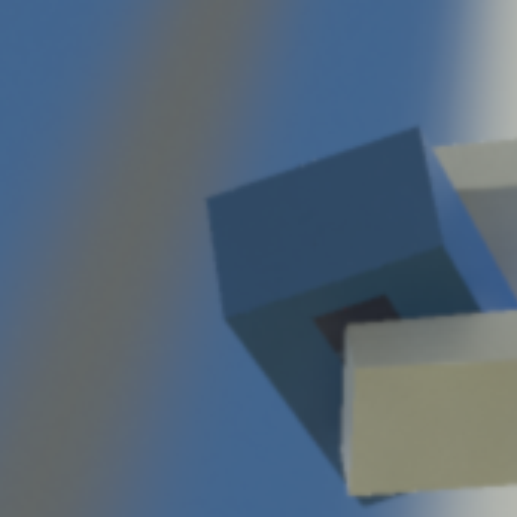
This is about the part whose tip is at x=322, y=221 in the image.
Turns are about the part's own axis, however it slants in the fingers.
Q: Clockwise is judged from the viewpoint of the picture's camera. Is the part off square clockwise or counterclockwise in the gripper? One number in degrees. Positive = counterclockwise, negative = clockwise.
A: -1.4
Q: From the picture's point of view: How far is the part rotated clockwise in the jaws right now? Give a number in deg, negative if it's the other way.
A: 1.4
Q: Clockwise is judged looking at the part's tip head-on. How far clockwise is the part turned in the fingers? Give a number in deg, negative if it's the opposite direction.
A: 1.4
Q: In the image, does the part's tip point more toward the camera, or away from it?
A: Toward
